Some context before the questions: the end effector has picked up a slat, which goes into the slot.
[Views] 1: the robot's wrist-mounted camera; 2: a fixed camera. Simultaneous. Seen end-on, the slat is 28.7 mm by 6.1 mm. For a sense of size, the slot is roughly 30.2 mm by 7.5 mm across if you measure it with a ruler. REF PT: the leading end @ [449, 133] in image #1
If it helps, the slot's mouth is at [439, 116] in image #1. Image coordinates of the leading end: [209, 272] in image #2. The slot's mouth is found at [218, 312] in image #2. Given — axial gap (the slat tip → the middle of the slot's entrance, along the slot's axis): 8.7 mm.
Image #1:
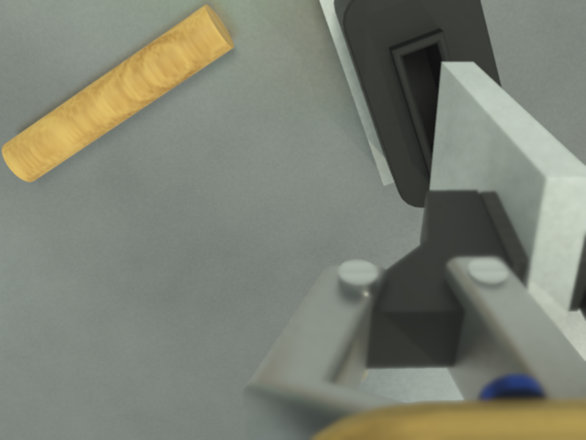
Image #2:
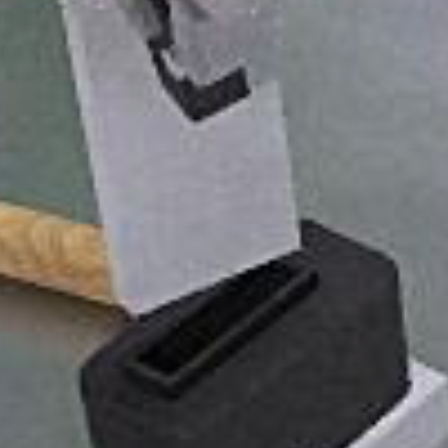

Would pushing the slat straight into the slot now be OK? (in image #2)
No. Turn the slat 21° counterclockwise, as seen from its tail end. Then guide it straight in.
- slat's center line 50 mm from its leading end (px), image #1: [533, 255]
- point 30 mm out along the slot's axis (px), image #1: [476, 170]
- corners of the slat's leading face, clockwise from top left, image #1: [441, 61], [472, 61], [457, 197], [428, 198]
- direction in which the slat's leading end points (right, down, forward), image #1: [-0.02, -0.45, 0.89]
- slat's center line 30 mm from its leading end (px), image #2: [184, 120]
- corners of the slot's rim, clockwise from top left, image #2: [133, 356], [265, 252], [301, 269], [169, 374]
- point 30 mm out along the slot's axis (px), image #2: [195, 163]
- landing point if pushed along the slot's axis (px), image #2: [216, 314]
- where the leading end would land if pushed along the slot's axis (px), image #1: [440, 119]
